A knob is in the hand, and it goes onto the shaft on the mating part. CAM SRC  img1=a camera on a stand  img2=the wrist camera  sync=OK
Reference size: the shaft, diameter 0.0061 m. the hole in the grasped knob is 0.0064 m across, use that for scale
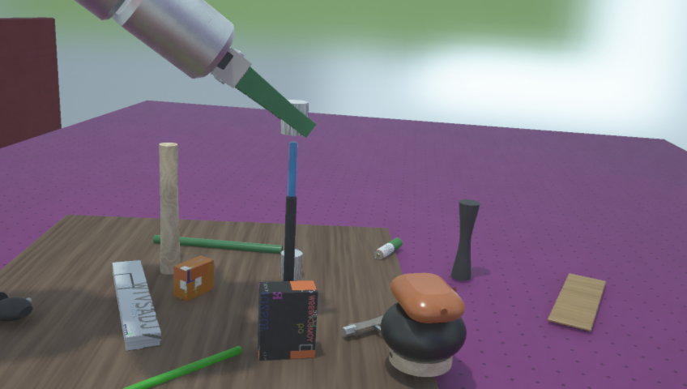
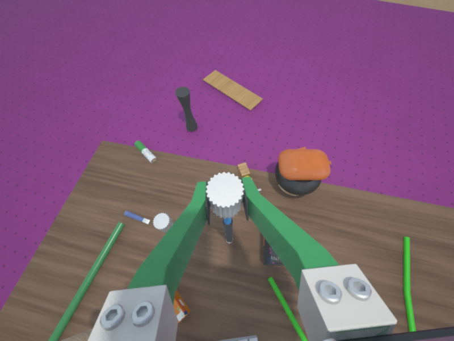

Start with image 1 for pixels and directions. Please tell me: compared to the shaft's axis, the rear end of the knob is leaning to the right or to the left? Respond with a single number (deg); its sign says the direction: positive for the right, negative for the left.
0
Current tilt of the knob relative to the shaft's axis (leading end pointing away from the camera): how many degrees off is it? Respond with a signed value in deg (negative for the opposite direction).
0
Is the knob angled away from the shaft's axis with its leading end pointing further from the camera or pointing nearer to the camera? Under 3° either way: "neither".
neither
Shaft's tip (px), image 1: (293, 142)
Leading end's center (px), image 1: (293, 133)
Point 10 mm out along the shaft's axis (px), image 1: (293, 128)
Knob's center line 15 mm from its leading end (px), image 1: (294, 112)
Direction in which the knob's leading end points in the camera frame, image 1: [-0.06, 0.96, 0.27]
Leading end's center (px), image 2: (226, 202)
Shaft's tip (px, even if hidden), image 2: (226, 205)
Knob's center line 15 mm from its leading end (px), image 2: (225, 194)
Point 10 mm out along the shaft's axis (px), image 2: (225, 200)
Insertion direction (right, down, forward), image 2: [0.02, 0.45, 0.89]
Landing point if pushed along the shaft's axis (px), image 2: (226, 205)
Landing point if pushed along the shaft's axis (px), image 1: (293, 142)
